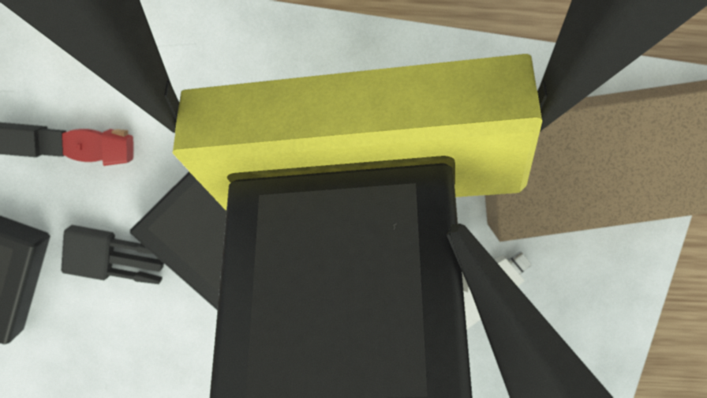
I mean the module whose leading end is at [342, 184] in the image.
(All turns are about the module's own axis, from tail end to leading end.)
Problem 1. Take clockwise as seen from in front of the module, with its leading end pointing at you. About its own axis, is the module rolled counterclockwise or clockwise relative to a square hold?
counterclockwise
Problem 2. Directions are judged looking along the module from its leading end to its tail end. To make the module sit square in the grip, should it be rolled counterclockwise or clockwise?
clockwise
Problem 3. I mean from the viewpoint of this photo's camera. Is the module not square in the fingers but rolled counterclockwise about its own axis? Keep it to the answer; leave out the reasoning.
no
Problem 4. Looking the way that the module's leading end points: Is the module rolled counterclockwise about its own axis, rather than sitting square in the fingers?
no
